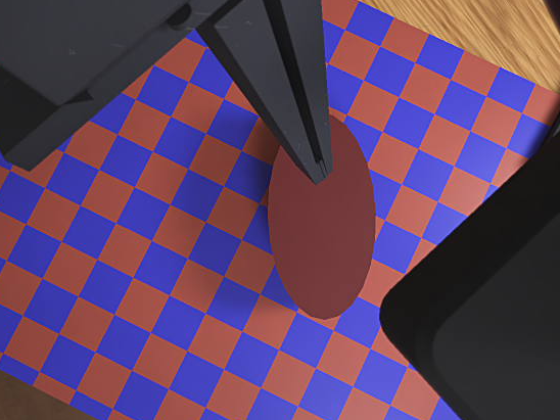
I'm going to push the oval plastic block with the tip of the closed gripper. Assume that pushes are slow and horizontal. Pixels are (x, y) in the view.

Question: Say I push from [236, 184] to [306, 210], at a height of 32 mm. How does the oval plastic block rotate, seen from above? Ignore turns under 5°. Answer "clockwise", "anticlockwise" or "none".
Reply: none
